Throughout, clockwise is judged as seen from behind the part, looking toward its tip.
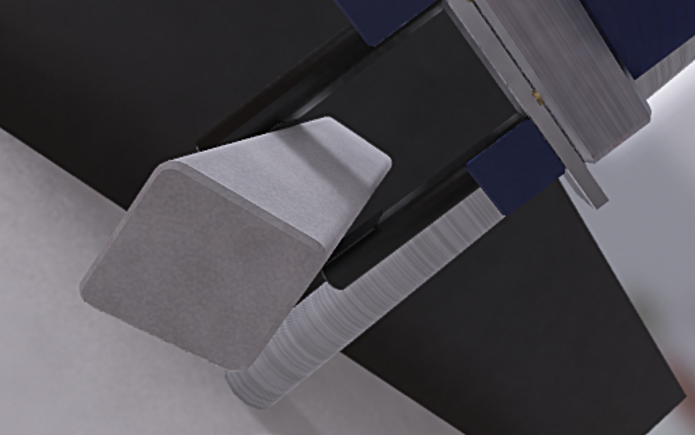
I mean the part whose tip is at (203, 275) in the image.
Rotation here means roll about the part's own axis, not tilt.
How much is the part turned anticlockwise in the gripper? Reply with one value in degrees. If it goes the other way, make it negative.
-17
